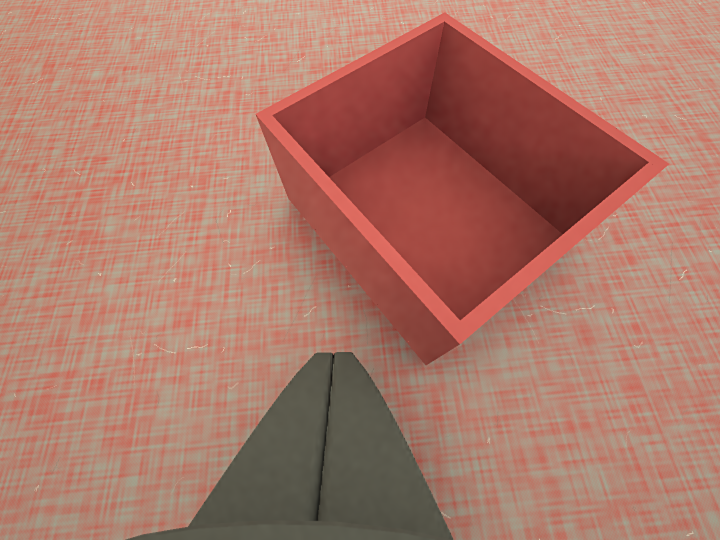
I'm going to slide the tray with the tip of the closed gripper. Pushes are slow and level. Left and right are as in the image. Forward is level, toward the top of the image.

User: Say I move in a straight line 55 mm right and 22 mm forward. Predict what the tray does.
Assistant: It slides, and turns counterclockwise by about 30° (seen from above).

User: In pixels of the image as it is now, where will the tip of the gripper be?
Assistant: [499, 294]

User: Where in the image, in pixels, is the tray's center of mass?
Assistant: [432, 193]

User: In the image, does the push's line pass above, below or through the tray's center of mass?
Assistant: Below it
